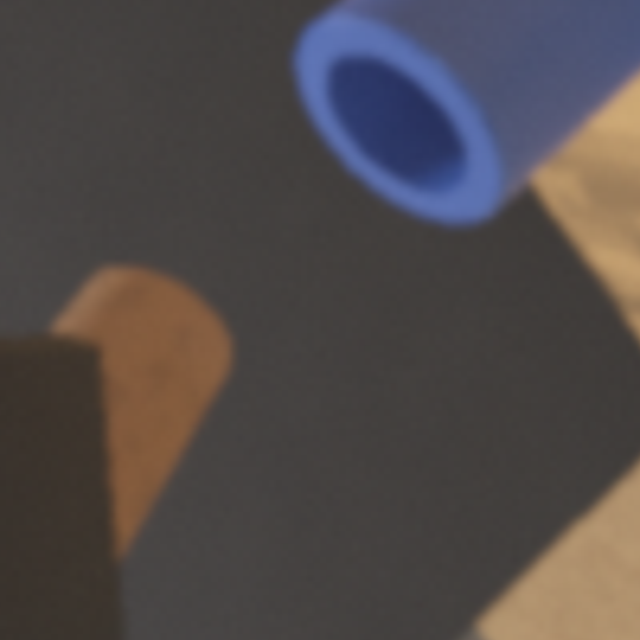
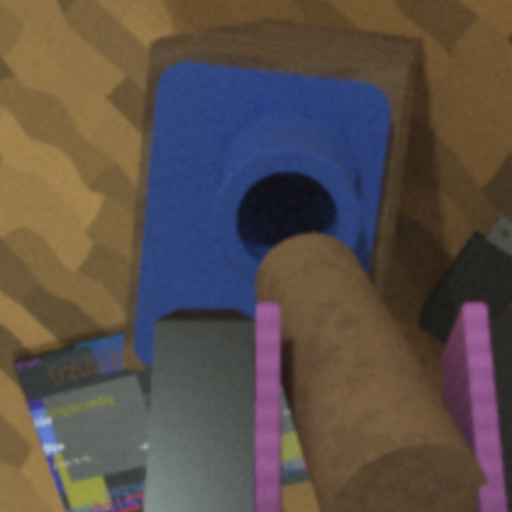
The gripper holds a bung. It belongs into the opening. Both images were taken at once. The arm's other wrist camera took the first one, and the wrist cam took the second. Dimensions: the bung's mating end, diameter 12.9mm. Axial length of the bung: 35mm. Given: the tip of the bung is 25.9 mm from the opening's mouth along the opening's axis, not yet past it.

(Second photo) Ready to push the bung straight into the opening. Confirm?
Not yet. Swing the bung's rear end 12 degrees to the left and 16 degrees toward the top of the picture, pivoting on its tip. Shift the bung 1.9 mm to the left. Then push it straight in.
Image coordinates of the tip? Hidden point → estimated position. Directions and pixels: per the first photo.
[157, 327]
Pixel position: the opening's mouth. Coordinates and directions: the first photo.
[394, 124]
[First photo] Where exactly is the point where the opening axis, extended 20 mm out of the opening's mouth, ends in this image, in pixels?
[212, 286]
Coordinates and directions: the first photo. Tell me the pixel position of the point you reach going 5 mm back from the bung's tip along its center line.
[124, 375]
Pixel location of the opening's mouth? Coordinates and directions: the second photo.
[287, 221]
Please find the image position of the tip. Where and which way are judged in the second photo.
[306, 279]
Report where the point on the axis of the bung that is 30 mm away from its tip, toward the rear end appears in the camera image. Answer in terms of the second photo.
[391, 470]
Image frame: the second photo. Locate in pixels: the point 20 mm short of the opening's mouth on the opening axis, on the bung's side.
[288, 263]
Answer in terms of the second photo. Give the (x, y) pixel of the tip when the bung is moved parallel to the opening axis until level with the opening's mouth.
[301, 222]
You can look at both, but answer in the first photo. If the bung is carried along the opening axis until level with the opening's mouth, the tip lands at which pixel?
[399, 112]
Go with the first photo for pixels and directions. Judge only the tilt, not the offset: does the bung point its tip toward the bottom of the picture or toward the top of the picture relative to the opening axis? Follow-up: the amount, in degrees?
up, 11 degrees
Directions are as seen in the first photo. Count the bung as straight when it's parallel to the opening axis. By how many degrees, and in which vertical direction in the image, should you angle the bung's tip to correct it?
11° down
